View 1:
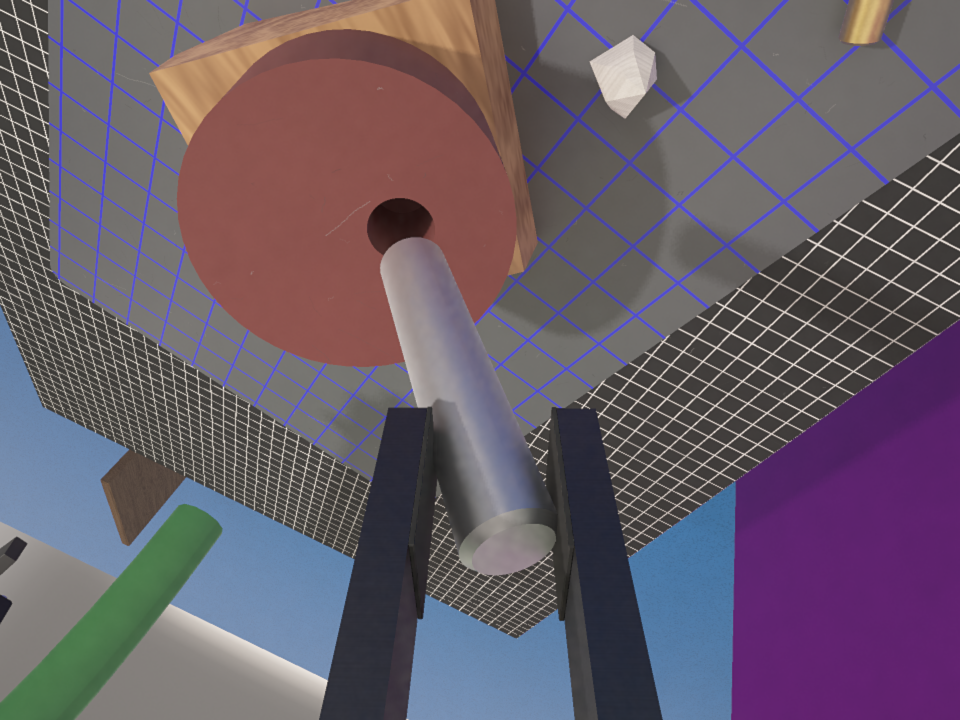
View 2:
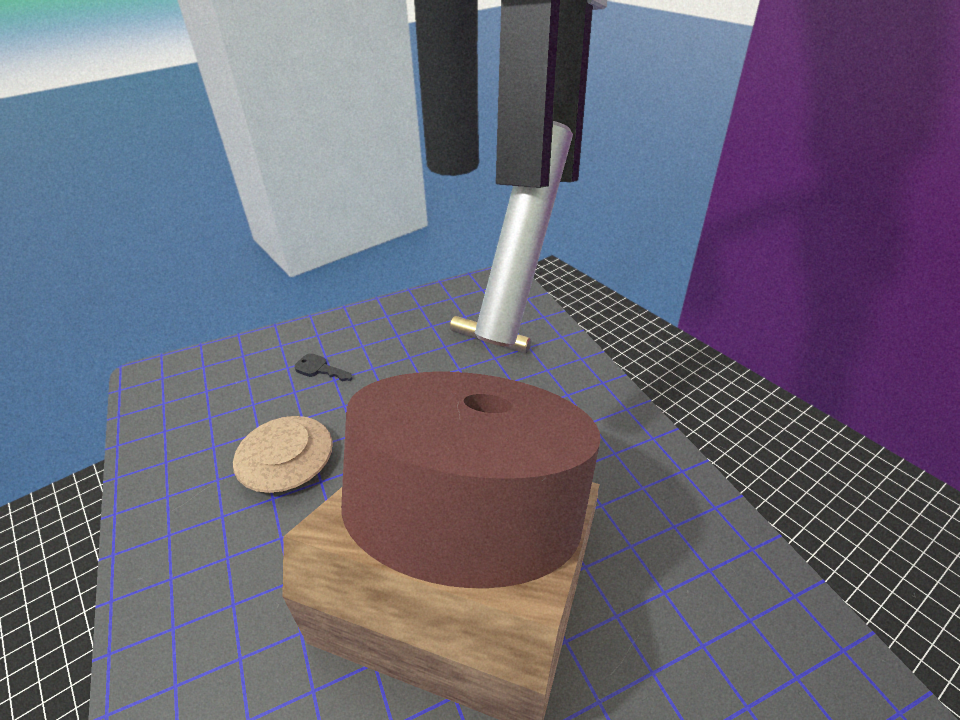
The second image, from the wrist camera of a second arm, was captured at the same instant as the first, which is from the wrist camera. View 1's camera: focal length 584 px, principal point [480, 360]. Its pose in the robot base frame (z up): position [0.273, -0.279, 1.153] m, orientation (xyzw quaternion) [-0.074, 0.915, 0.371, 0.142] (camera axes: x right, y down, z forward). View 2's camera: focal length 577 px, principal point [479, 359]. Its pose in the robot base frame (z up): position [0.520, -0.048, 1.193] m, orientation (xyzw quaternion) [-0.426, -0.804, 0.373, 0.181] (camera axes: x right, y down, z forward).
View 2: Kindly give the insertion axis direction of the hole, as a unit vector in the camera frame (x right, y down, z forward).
[-0.12, 0.95, 0.30]
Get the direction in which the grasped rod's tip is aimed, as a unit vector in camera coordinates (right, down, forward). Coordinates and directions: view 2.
[-0.25, 0.95, 0.18]
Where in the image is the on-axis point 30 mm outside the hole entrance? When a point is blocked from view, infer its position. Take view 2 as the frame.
[495, 345]
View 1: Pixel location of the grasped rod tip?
[412, 263]
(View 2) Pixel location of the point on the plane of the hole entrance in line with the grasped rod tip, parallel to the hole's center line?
[486, 399]
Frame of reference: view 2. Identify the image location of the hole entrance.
[487, 403]
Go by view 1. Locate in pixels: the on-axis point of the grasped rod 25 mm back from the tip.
[428, 309]
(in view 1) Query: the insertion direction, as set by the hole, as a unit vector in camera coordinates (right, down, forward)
[-0.10, -0.62, 0.78]
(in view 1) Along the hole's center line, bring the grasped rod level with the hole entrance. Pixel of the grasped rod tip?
[411, 221]
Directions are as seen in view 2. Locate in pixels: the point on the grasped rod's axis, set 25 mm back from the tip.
[507, 292]
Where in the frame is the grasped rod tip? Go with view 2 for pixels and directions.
[493, 341]
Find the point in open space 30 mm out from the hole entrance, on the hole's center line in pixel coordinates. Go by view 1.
[400, 271]
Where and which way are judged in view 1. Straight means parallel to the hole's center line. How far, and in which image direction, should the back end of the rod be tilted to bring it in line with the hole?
10.0° to the left
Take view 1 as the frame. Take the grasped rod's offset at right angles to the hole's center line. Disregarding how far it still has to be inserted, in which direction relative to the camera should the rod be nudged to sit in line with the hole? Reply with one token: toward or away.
away
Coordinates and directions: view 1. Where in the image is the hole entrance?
[401, 230]
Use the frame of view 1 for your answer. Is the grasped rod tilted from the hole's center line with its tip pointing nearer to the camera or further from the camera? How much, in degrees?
2.6° nearer
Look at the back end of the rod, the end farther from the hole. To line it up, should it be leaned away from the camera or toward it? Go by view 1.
Toward it
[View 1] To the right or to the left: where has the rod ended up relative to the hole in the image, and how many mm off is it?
To the right, 3.5 mm
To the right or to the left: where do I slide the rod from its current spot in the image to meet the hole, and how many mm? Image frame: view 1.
To the left, 3.5 mm
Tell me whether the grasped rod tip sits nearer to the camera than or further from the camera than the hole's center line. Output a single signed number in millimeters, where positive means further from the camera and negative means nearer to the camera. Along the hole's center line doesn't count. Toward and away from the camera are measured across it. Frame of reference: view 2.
4.8
